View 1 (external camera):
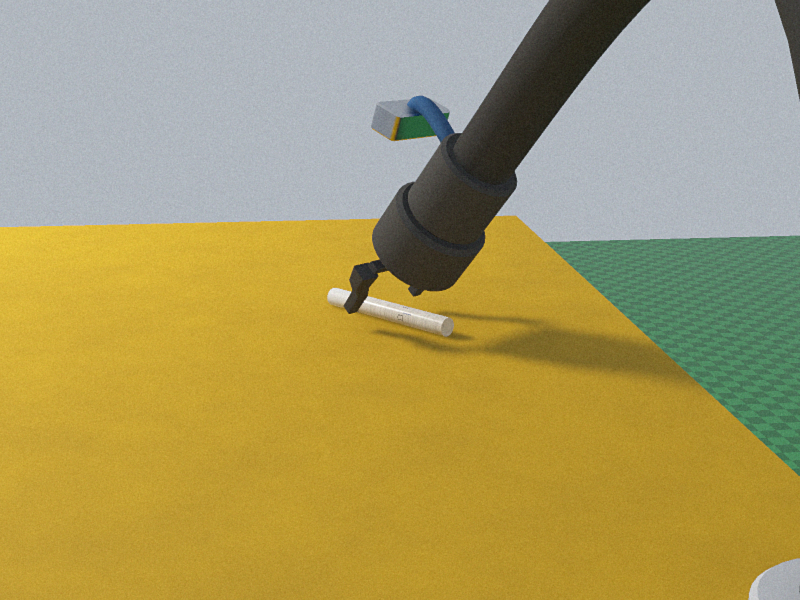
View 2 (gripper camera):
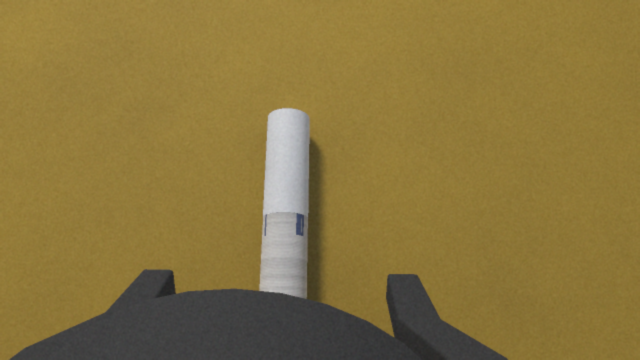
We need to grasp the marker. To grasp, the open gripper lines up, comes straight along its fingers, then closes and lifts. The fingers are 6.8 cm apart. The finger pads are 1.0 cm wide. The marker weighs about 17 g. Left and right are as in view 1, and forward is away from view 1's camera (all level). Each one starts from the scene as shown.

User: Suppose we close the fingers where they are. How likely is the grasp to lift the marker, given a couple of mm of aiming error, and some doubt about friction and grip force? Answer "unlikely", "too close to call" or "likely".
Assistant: unlikely

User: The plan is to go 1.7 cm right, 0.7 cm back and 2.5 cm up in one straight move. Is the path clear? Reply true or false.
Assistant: true

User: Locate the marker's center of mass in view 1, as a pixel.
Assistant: [387, 310]
